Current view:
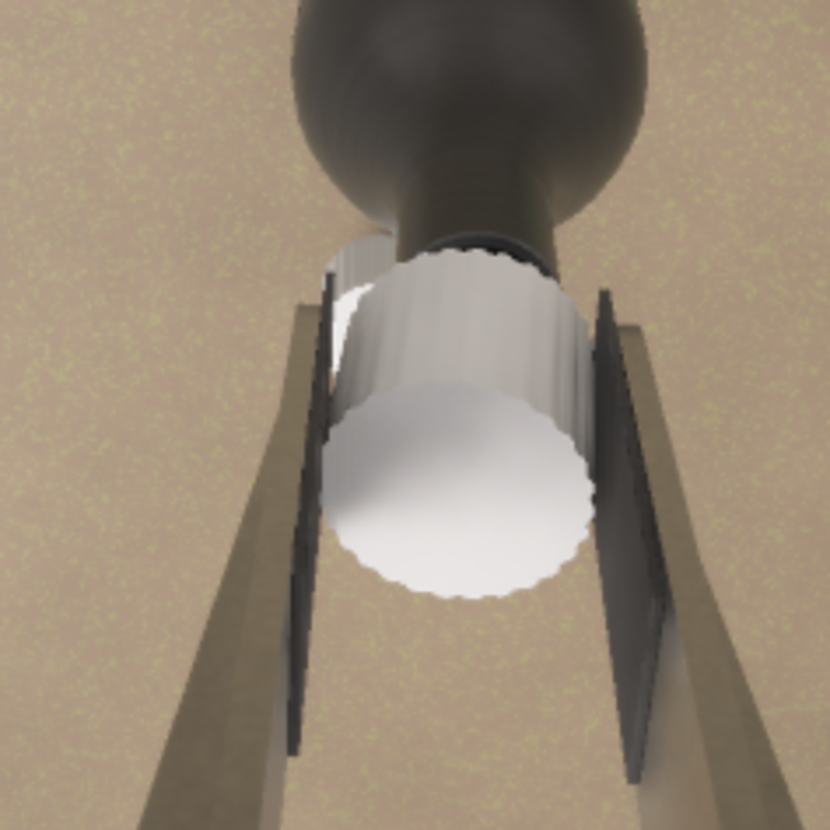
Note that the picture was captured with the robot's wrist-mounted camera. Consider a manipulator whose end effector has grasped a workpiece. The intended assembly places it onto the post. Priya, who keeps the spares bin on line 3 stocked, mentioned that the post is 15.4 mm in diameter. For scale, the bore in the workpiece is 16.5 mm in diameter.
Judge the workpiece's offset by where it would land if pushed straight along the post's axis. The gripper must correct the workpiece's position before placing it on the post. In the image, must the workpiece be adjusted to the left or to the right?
To the right
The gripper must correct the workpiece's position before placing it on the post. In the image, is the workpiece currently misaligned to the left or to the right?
To the left
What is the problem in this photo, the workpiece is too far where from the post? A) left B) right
A
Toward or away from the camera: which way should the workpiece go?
Away from the camera
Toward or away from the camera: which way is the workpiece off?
Toward the camera
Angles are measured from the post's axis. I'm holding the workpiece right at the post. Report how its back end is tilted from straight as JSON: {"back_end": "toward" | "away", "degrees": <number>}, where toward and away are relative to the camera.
{"back_end": "away", "degrees": 2}
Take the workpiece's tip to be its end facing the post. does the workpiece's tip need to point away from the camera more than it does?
yes
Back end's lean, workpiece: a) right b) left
b
